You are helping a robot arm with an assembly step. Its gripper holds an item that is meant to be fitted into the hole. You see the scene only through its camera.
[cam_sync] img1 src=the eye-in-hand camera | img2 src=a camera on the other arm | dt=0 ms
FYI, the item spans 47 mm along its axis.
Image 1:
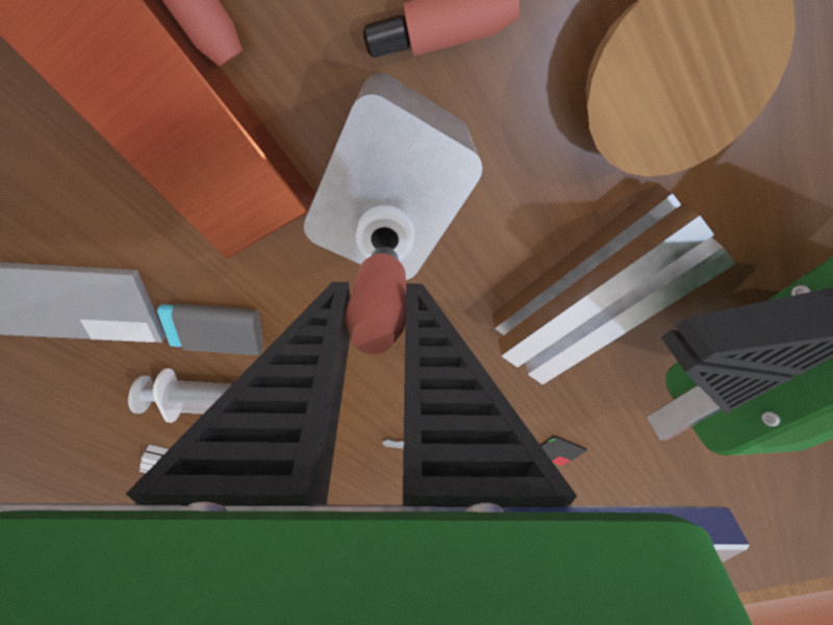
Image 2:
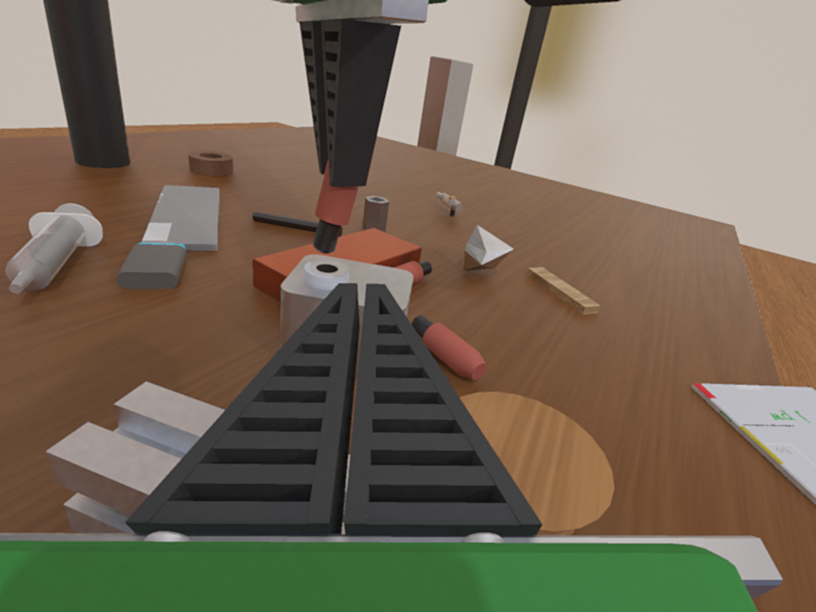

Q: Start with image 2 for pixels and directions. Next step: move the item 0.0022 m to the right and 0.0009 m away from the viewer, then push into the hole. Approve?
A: Not yet. Tilt the item's rear end 11 degrees to the left and 3 degrees toward the viewer, pivoting on its tip. Then make that move, and guide it straight in.

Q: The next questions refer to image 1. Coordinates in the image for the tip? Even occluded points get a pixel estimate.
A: [384, 259]

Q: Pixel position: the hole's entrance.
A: [384, 239]

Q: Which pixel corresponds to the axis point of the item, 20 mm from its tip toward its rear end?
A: [380, 285]

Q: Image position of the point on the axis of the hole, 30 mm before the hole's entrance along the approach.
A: [379, 294]

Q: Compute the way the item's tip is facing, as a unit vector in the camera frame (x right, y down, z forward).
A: [-0.02, -0.47, 0.88]

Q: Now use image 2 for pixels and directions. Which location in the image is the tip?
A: [323, 250]

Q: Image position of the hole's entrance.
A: [327, 268]

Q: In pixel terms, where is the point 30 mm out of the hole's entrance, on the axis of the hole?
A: [331, 198]

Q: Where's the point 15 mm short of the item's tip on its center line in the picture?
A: [332, 216]

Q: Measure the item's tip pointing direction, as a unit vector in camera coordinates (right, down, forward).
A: [-0.32, 0.86, 0.40]

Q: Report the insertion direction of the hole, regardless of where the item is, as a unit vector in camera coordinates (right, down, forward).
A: [-0.14, 0.86, 0.49]

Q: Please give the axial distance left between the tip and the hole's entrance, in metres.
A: 0.0083 m

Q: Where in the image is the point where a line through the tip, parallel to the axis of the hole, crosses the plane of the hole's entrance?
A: [321, 268]

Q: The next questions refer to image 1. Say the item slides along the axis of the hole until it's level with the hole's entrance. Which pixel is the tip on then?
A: [386, 245]
